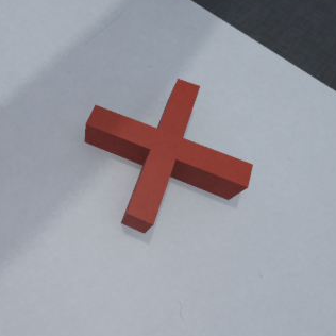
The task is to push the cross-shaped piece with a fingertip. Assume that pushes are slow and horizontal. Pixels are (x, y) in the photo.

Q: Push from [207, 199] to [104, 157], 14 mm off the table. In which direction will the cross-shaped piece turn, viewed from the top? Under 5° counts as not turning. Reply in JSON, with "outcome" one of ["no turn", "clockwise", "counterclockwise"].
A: {"outcome": "clockwise"}
